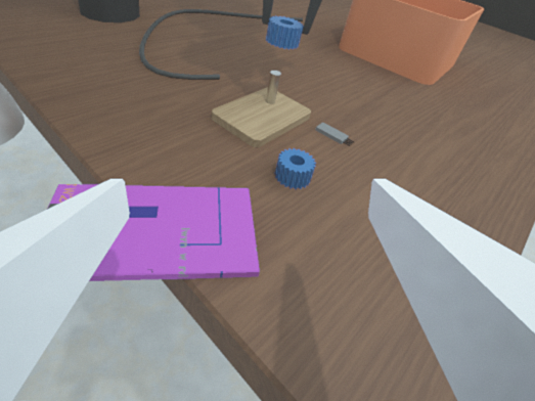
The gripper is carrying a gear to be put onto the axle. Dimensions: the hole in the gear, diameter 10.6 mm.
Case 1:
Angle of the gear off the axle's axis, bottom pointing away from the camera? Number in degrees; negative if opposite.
-1
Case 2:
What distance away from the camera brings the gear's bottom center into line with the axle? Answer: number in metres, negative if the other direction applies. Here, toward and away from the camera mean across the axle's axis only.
0.0067
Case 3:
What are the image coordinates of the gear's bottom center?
[282, 42]
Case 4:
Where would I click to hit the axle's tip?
[275, 72]
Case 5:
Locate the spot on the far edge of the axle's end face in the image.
[276, 70]
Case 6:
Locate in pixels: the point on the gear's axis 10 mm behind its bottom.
[285, 29]
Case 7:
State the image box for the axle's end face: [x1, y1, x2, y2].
[270, 70, 281, 75]
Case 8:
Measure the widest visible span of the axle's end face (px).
11
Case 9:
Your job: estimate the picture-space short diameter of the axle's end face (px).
4
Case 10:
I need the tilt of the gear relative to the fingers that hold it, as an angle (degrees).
0
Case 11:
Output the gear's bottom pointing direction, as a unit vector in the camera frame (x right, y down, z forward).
[-0.19, 0.76, 0.63]
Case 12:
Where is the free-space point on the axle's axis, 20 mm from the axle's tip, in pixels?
[280, 49]
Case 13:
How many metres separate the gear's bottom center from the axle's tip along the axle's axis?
0.0277 m
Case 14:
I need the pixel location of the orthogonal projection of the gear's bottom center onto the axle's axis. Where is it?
[282, 39]
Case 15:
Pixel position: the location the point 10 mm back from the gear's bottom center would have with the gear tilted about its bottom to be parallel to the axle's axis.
[284, 29]
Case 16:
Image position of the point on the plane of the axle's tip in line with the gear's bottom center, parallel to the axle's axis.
[275, 76]
